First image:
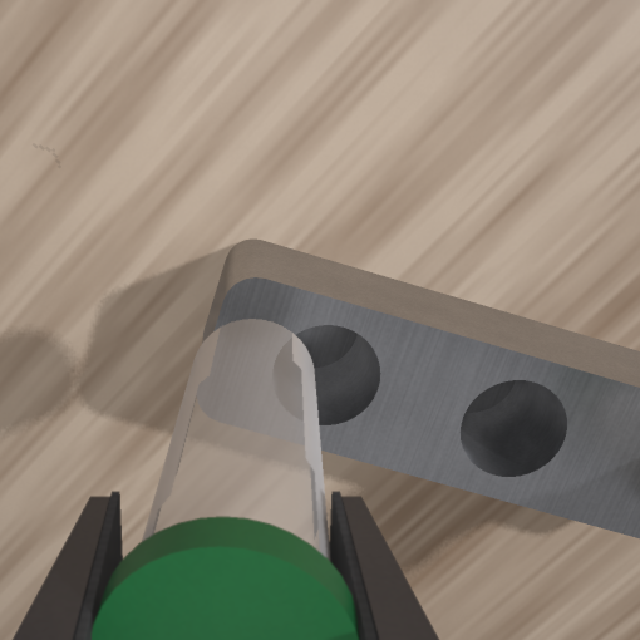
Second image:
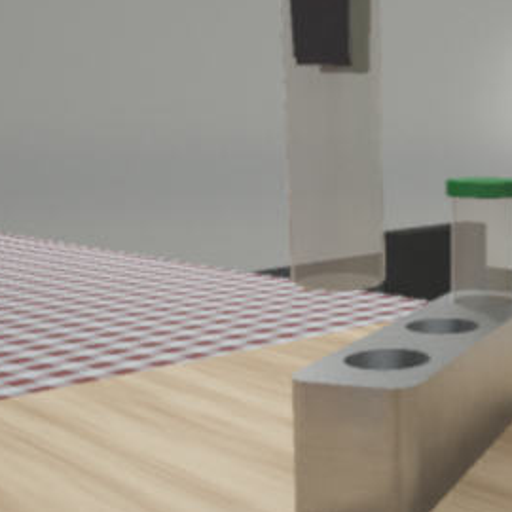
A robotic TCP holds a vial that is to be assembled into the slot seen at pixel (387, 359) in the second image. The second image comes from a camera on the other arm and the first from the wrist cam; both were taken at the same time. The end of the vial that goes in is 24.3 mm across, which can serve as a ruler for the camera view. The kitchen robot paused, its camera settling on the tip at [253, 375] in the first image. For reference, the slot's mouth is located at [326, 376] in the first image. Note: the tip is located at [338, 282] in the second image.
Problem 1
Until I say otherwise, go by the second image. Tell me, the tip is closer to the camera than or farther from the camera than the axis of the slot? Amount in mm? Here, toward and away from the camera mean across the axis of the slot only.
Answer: 15.7 mm closer
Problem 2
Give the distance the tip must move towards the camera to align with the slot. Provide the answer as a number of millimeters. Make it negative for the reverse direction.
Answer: -15.7
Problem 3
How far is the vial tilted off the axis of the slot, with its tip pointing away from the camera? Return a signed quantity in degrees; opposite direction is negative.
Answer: 3.0
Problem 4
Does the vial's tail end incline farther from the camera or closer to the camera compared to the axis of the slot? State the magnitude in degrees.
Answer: 3.0° closer
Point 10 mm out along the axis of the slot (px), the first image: [330, 393]
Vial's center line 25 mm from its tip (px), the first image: [247, 430]
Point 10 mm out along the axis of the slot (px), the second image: [386, 325]
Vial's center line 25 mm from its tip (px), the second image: [336, 188]
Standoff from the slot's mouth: 25.4 mm
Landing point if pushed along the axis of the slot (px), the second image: [340, 375]
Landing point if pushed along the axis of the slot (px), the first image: [251, 333]
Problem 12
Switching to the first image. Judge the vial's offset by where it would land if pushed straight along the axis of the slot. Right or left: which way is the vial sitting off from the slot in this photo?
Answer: left
